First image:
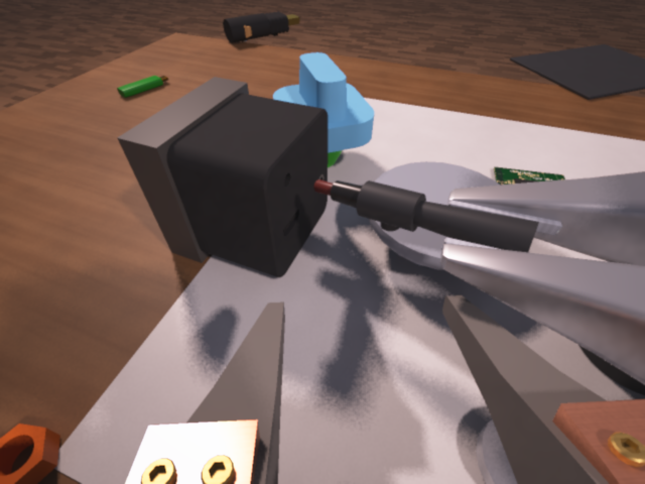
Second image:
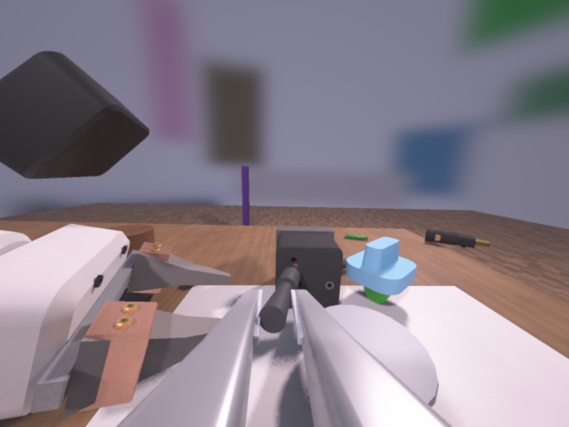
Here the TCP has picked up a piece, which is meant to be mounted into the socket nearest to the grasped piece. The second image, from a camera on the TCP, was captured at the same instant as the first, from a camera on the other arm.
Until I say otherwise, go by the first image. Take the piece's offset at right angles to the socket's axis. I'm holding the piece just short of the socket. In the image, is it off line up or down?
up
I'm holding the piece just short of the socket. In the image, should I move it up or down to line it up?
down
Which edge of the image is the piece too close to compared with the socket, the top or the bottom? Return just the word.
top
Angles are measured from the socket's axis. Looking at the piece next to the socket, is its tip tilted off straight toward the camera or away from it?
Its tip is tilted off away from the camera.
